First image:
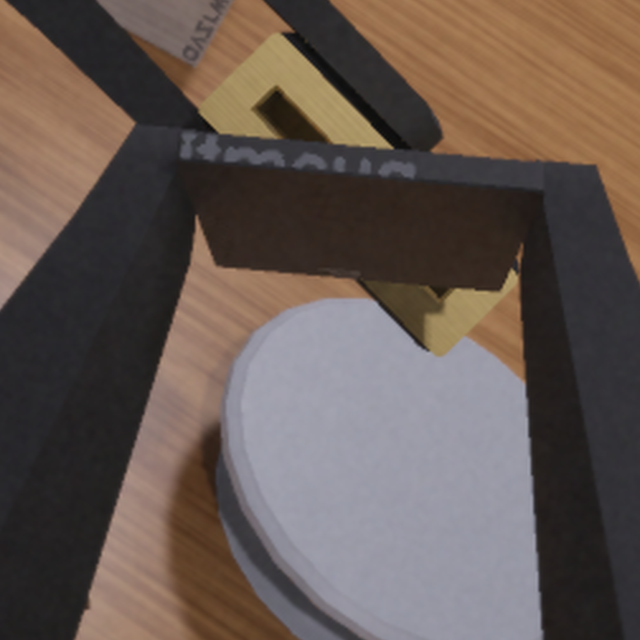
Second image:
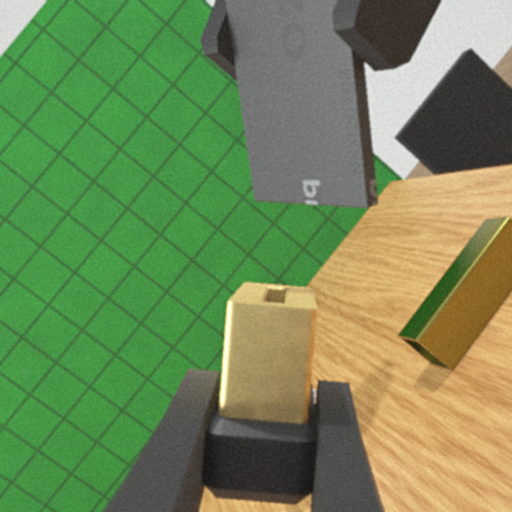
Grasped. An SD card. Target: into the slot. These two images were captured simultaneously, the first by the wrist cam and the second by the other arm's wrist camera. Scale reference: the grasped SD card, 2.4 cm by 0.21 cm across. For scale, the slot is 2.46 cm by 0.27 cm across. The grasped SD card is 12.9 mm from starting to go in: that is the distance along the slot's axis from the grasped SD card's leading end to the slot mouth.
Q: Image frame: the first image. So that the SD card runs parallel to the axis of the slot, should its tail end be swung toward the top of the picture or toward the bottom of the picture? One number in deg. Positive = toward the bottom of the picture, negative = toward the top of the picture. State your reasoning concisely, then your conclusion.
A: Leading end at [359, 267]
30 mm back along its center line: [361, 169]
If it were straight, that would be at [352, 300]
The difference has a component of 130.5 px toward the top of the picture
At about 15.35 px/mm, that's 130.5 / 15.35 = 8.5 mm
Its tail end leans asin(8.5 / 30) = 16° that way, so its leading end points toward the bottom of the picture
So: +16
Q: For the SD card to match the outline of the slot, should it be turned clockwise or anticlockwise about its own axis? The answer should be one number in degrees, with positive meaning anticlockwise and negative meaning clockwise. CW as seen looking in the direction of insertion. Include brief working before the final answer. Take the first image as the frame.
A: Across its leading end, its midline runs from [217, 255] to [501, 280]
Matched to the slot, that would run from [262, 169] to [460, 370]
So it's rolled about 41° anticlockwise
So: -41
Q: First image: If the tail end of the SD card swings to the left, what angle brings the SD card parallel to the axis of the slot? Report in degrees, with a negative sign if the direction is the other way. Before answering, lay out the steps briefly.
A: Leading end at [359, 267]
30 mm back along its center line: [361, 169]
If it were straight, that would be at [352, 300]
The difference has a component of 8.2 px to the right
At about 15.3 px/mm, that's 8.2 / 15.3 = 0.5 mm
Its tail end leans asin(0.5 / 30) = 1° that way, so its leading end points to the left
So: +1
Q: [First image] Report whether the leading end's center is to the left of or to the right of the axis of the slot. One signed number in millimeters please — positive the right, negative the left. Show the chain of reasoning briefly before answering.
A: Leading end at [359, 267], slot at [357, 193]
Gap along the axis ≈ 12.9 mm
Pushed straight in, it lands at [360, 258]
Its miss has a component of 3.4 px to the right
Scale that way ≈ 10.76 px/mm
Offset = 3.4 / 10.76 = 0.3 mm
So: +0.3
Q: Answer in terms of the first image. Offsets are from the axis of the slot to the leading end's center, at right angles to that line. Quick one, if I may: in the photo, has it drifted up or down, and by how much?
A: Down, 6.0 mm
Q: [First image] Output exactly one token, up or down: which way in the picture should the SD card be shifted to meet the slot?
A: up
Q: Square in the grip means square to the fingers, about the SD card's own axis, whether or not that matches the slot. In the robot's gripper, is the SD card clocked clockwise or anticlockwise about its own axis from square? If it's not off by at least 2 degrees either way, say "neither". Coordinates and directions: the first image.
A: neither
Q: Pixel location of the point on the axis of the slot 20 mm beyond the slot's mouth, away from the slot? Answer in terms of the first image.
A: [354, 199]
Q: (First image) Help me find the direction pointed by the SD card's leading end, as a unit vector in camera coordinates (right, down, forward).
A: [-0.01, 0.36, 0.93]
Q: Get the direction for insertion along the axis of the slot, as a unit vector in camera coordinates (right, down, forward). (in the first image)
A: [0.00, 0.08, 1.00]
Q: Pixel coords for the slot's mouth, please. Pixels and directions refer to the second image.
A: [275, 293]
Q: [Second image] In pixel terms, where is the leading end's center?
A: [311, 203]
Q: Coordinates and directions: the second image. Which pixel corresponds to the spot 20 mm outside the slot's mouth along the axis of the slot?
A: [288, 147]
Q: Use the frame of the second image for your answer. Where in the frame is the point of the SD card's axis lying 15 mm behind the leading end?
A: [298, 94]
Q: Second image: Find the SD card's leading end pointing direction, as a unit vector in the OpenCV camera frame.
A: [0.13, 0.95, 0.29]
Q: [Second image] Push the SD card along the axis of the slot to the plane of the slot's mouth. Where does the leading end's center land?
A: [304, 293]
